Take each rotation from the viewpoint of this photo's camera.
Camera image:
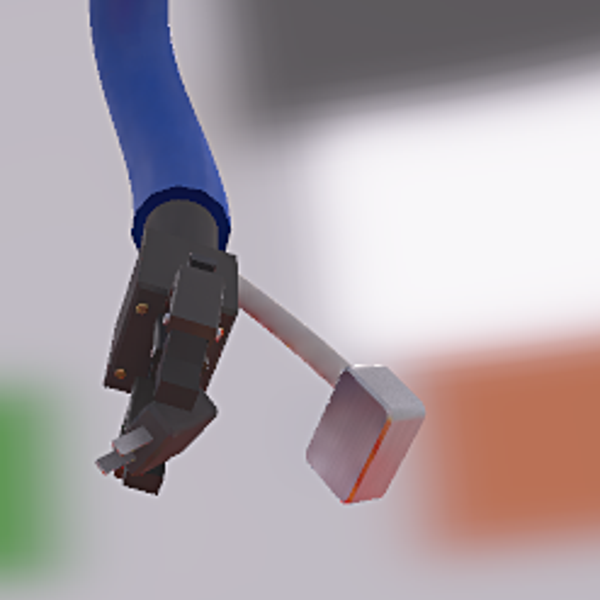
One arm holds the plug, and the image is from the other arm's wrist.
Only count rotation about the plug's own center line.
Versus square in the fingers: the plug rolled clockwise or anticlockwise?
Clockwise
